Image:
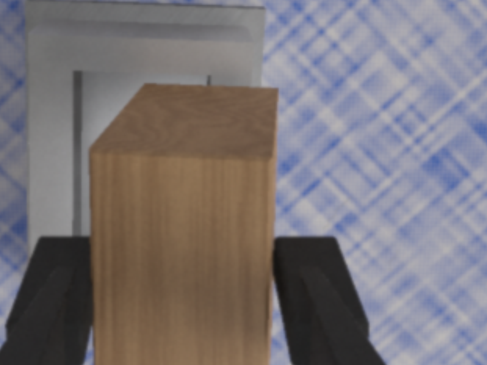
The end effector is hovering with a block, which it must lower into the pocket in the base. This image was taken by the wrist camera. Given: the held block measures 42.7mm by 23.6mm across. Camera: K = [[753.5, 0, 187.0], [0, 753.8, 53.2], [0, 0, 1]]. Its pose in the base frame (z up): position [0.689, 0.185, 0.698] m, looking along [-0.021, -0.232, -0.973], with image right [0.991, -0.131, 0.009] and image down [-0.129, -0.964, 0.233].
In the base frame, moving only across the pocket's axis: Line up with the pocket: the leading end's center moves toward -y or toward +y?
+y

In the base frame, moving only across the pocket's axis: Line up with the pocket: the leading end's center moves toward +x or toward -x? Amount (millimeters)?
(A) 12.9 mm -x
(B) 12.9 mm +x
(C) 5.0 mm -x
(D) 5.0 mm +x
A

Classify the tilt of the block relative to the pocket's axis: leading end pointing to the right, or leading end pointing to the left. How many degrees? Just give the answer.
8° right

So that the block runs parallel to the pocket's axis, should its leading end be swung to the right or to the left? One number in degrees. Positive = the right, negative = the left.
-8

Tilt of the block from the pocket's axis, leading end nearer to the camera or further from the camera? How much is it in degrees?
3° further

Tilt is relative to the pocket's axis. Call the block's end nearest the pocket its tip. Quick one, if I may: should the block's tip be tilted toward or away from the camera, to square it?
Toward

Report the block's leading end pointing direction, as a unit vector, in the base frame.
[0.14, -0.07, -0.99]

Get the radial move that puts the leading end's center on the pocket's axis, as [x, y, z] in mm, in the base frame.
[-12.9, 2.3, 0.0]

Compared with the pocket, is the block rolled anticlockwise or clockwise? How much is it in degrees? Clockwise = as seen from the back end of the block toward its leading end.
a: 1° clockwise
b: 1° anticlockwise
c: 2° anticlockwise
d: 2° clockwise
c

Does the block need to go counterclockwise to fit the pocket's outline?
No

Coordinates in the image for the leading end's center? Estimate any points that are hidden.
(210, 199)

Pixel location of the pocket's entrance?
(139, 186)

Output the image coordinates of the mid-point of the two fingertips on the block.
(187, 255)

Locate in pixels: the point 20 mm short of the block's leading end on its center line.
(196, 247)

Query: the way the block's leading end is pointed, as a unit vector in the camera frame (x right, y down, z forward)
[0.14, -0.18, 0.97]

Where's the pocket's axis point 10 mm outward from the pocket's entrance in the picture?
(135, 209)

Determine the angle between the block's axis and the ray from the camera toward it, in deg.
22

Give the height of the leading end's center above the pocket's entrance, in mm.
4.5

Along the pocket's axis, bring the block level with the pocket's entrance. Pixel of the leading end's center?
(209, 189)
